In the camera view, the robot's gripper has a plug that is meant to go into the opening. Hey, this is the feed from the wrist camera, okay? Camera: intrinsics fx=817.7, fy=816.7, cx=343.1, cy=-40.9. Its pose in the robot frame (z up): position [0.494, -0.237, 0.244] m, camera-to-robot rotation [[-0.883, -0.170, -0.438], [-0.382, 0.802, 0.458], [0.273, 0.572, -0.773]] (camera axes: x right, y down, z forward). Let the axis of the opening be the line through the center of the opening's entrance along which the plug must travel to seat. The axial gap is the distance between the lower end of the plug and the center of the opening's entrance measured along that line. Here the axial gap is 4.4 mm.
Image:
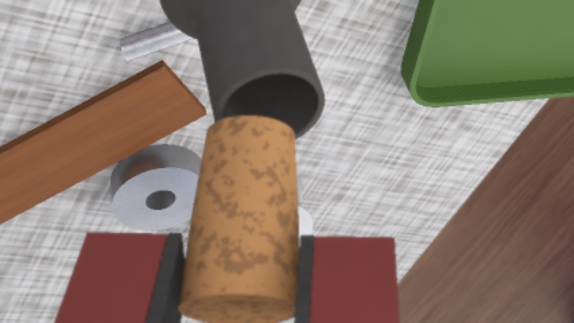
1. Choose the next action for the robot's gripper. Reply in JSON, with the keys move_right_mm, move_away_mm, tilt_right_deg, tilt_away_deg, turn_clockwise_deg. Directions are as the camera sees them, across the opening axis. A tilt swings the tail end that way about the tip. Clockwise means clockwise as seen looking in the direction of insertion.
{"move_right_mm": 4.8, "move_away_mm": -0.2, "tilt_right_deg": 17, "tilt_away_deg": -15, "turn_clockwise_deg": 0}
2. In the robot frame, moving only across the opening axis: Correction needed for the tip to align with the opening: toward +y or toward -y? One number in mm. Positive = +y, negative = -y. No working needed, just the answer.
-2.6
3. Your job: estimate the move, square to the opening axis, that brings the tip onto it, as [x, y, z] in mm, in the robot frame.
[-4.1, -2.6, 0.0]
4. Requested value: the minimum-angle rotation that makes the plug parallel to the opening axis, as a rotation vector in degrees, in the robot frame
[21, -7, 0]
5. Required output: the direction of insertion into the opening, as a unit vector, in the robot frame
[0.00, 0.00, -1.00]
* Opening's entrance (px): [270, 110]
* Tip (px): [250, 135]
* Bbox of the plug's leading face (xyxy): [206, 115, 294, 153]
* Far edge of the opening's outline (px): [278, 142]
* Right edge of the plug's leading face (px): [294, 134]
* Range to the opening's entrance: 16.1 cm
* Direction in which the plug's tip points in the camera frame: [-0.01, -0.80, 0.60]
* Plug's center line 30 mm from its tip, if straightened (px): [285, 274]
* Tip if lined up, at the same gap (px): [275, 127]
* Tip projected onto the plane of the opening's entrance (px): [246, 118]
